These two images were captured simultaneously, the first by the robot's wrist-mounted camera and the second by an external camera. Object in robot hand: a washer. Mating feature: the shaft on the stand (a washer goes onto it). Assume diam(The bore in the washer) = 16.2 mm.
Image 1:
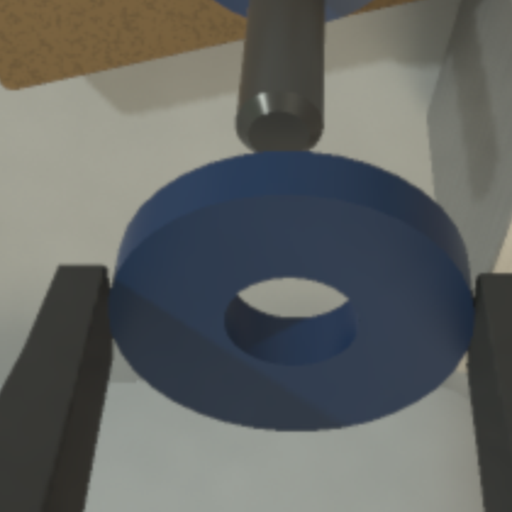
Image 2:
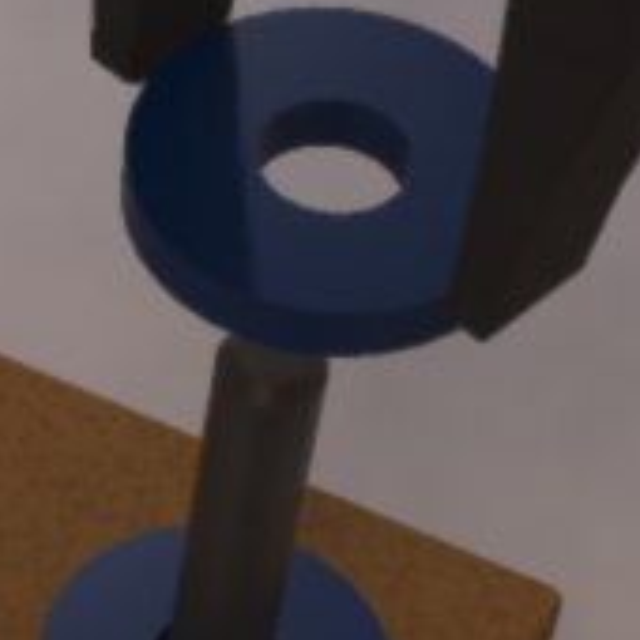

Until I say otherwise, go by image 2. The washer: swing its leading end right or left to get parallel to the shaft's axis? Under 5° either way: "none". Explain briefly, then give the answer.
Leading end at [327, 202]
10 mm back along its center line: [337, 133]
If it were straight, that would be at [341, 132]
The difference has a component of 3.4 px left
At about 9.76 px/mm, that's 3.4 / 9.76 = 0.3 mm
Its rear end leans asin(0.3 / 10) = 2° that way, so its leading end points right
So: none

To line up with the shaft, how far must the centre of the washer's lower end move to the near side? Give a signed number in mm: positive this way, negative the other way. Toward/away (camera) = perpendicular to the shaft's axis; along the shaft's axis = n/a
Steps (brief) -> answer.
Image 2: leading end at [327, 202], shaft at [274, 352]
Image 1: leading end at [294, 275], shaft at [278, 135]
Let g be the gap along the axis, d the offset away from image 2's camera, and s the offset to the right in image 2
s ≈ 2.5 mm
In image 2 it looks 16.4 mm out along the axis: 0.69 g + 0.73 d = 16.4
In image 1 it looks 16.9 mm out along the axis: 0.67 g - 0.6 d - 0.44 s = 16.9
Solving: g = 25.4 mm, d = -1.6 mm
So: -1.6

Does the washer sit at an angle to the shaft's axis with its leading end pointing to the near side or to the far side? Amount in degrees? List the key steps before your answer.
If it were straight, the washer would be seen about 46° from end-on
It's seen about 44° from end-on
Its rear end leans 46 - 44 = 2° to the near side, so its leading end points to the far side
So: Far side, 2°
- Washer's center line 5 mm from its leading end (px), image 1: [292, 309]
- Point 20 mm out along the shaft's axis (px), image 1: [272, 241]
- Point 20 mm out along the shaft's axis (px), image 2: [298, 224]
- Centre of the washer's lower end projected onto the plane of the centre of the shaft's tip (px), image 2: [295, 367]
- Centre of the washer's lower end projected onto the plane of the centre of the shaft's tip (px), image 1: [299, 135]

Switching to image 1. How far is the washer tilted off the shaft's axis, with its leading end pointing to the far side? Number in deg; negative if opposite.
-3
